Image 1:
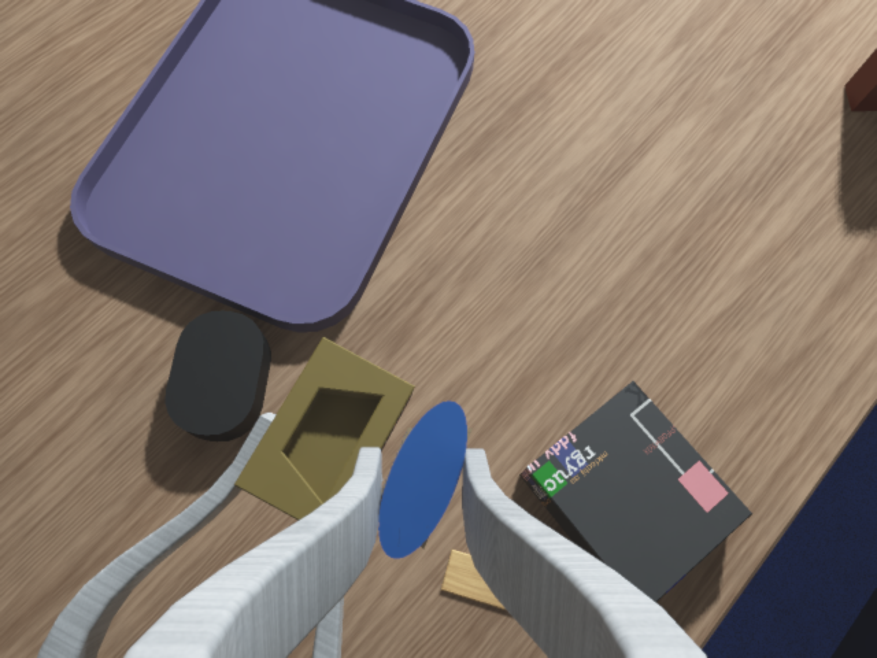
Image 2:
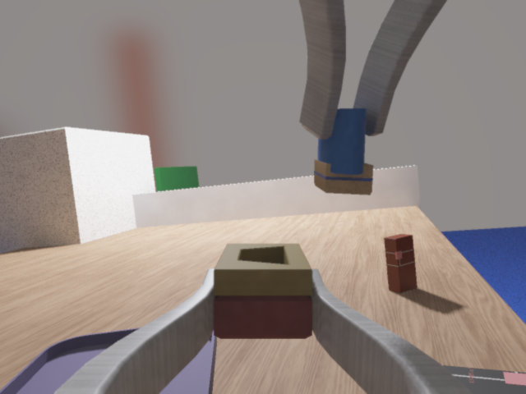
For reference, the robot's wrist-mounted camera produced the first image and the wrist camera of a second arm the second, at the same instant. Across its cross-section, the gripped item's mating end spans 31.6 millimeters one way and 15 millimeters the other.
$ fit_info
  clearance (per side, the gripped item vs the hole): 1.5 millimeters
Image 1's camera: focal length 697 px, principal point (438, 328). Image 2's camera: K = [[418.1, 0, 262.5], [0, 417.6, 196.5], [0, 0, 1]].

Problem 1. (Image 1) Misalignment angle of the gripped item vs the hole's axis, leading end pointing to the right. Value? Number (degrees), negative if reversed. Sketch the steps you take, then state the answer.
Leading end at (419, 475)
20 mm back along its center line: (422, 476)
If it were straight, that would be at (426, 468)
The difference has a component of 4.2 px to the left
At about 4.26 px/mm, that's 4.2 / 4.26 = 1.0 mm
Its tail end leans asin(1.0 / 20) = 3° that way, so its leading end points to the right
Answer: 3
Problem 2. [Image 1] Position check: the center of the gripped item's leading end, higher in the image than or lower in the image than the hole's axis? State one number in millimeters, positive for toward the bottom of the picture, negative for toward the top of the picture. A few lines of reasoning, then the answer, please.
Leading end at (419, 475), hole at (327, 433)
Gap along the axis ≈ 25.4 mm
Pushed straight in, it lands at (411, 481)
Its miss has a component of 47.1 px toward the bottom of the picture
Scale that way ≈ 3.41 px/mm
Offset = 47.1 / 3.41 = 13.8 mm
Answer: 13.8
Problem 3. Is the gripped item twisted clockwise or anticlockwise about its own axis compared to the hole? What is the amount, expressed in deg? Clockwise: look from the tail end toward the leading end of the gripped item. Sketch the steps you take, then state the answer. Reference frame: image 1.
Across its leading end, its midline runs from (397, 527) to (440, 423)
Matched to the hole, that would run from (392, 525) to (444, 425)
So it's rolled about 5° anticlockwise
Answer: Anticlockwise, 5°
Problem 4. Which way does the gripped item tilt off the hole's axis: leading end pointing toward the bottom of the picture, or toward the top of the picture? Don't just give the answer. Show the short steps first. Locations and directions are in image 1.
Leading end at (419, 475)
20 mm back along its center line: (422, 476)
If it were straight, that would be at (426, 468)
The difference has a component of 8.8 px toward the bottom of the picture
At about 4.35 px/mm, that's 8.8 / 4.35 = 2.0 mm
Its tail end leans asin(2.0 / 20) = 6° that way, so its leading end points toward the top of the picture
Answer: Up
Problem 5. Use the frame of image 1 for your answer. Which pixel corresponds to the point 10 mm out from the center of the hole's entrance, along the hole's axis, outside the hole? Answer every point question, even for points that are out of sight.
(325, 429)
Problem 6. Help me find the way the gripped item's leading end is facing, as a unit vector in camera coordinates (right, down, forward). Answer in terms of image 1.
[-0.06, 0.18, 0.98]
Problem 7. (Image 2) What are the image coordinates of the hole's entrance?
(262, 254)
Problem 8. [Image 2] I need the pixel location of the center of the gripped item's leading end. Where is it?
(338, 189)
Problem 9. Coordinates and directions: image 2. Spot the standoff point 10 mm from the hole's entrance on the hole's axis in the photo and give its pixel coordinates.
(262, 228)
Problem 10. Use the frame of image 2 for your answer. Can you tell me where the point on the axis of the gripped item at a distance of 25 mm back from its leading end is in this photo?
(340, 122)
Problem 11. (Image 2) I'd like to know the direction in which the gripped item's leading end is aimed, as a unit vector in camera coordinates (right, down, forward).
[0.00, 0.99, 0.17]
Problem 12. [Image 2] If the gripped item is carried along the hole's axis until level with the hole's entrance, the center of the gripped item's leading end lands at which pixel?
(337, 254)
